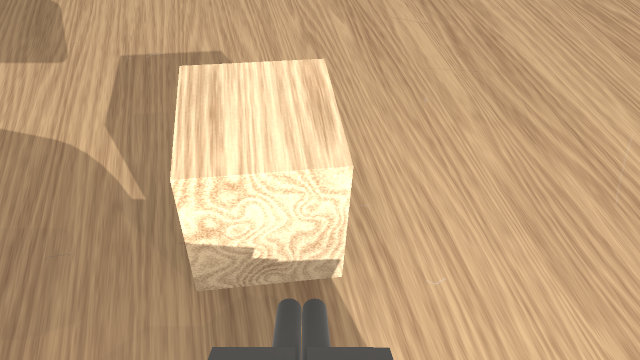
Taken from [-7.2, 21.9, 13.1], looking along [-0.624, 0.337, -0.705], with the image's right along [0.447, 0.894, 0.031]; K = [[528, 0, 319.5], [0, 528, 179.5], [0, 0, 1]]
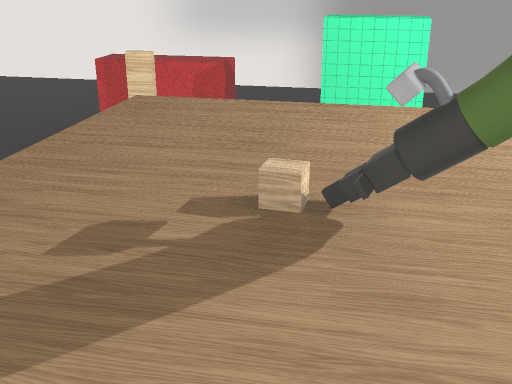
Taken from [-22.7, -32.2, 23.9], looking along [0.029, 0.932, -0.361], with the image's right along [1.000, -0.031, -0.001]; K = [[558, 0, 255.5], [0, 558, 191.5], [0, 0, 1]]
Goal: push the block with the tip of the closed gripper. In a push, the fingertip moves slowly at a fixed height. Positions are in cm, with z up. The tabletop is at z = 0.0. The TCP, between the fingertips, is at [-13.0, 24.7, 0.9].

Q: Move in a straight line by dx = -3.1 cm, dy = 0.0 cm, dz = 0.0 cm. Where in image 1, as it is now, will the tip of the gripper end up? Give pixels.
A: [256, 251]

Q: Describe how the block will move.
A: It slides, and turns clockwise by about 10° (seen from above).

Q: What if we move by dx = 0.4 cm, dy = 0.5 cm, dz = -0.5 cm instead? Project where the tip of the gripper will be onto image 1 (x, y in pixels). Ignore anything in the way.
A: [324, 356]
